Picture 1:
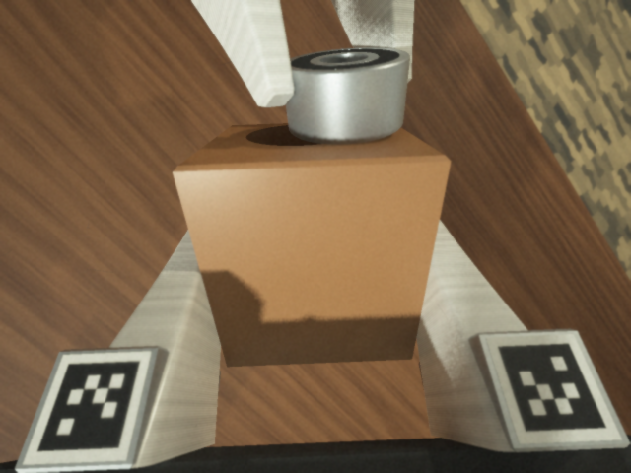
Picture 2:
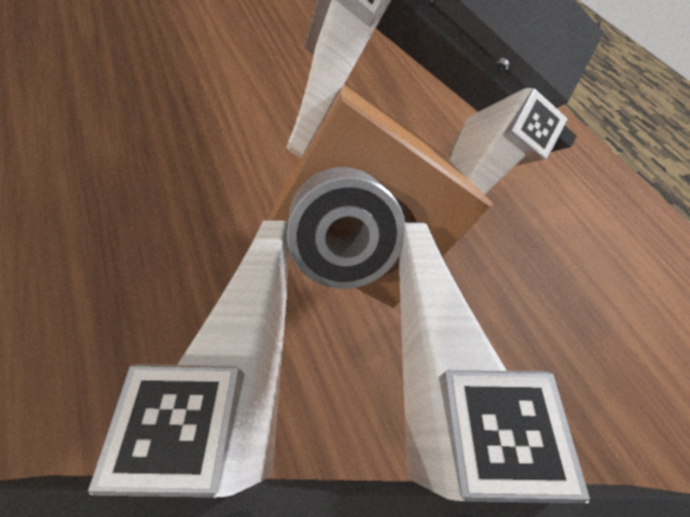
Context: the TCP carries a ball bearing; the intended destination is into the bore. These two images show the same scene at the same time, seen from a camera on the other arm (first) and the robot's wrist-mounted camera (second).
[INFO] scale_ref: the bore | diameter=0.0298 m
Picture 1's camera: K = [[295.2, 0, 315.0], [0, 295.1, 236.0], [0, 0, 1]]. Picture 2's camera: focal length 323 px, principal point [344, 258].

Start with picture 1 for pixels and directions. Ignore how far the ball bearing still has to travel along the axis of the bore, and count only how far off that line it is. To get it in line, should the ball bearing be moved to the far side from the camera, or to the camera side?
To the far side from the camera, 1.1 mm.
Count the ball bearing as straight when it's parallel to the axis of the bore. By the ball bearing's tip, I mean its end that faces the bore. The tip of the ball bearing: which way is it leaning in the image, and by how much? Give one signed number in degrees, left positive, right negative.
-2.4°
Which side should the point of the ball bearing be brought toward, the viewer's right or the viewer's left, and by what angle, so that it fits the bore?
The viewer's left, 2.4°
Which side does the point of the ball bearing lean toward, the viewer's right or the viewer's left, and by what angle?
The viewer's right, 2.4°
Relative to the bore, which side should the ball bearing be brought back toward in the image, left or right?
Left
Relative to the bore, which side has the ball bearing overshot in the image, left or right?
Right
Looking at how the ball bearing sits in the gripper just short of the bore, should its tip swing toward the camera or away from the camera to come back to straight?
Its tip should swing 9.8° toward the camera.
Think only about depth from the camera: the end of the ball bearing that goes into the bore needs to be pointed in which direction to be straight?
Toward the camera
